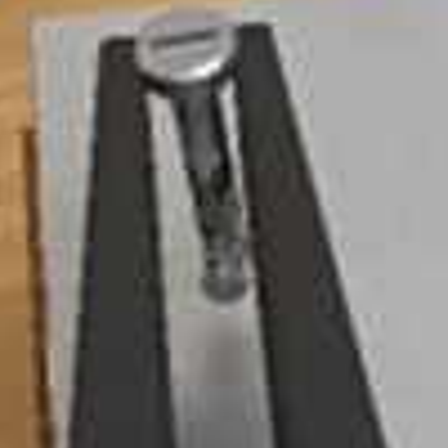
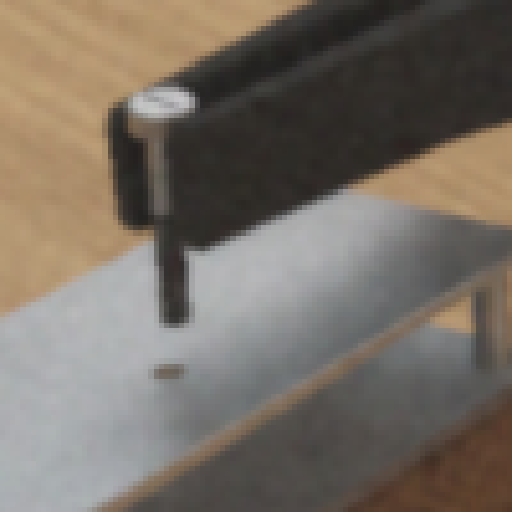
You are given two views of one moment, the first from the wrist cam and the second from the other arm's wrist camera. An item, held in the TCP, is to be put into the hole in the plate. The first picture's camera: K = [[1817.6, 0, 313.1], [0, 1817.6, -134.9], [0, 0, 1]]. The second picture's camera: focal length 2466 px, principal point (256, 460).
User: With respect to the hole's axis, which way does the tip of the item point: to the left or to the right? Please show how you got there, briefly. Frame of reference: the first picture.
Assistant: Tip at (227, 261)
20 mm back along its center line: (196, 102)
If it were straight, that would be at (220, 101)
The difference has a component of 24.3 px to the left
At about 13.01 px/mm, that's 24.3 / 13.01 = 1.9 mm
Its back end leans asin(1.9 / 20) = 5° that way, so its tip points to the right
=> right

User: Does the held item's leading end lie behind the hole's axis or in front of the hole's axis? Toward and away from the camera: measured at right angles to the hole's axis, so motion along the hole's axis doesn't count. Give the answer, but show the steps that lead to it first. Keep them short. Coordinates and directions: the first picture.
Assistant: The first picture: tip at (227, 261), hole at (224, 282)
The second picture: tip at (175, 319), hole at (169, 371)
Let g be the gap along the axis, d the offset away from the first picture's camera, and s the offset to the right in the first picture
s ≈ 0.3 mm
In the first picture it looks 1.7 mm out along the axis: 0.59 g + 0.81 d = 1.7
In the second picture it looks 5.8 mm out along the axis: 0.9 g - 0.27 d + 0.33 s = 5.8
Solving: g = 5.7 mm, d = -2.1 mm
=> in front

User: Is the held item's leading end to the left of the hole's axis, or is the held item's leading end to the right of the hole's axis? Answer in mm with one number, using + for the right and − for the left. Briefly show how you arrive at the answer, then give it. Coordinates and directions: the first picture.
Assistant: Tip at (227, 261), hole at (224, 282)
Gap along the axis ≈ 5.7 mm
Pushed straight in, it lands at (229, 302)
Its miss has a component of 3.4 px to the right
Scale that way ≈ 11.56 px/mm
Offset = 3.4 / 11.56 = 0.3 mm
=> 0.3
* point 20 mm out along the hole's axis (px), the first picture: (218, 130)
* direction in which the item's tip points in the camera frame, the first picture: [0.09, 0.75, 0.65]
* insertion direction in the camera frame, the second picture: [0.10, 0.88, 0.46]
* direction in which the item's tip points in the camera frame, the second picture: [0.04, 0.85, 0.53]
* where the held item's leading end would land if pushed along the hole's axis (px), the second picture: (180, 364)
